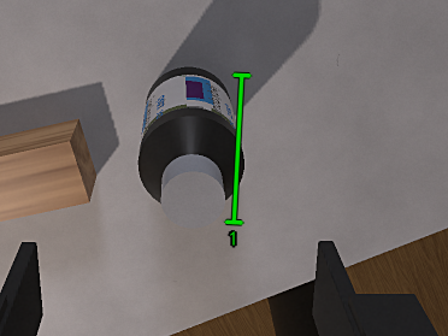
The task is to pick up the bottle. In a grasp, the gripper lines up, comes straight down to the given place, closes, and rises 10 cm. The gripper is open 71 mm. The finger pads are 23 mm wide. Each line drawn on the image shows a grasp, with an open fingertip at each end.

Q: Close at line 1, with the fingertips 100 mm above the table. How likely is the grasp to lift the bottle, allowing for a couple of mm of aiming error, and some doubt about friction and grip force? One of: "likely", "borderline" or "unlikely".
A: unlikely
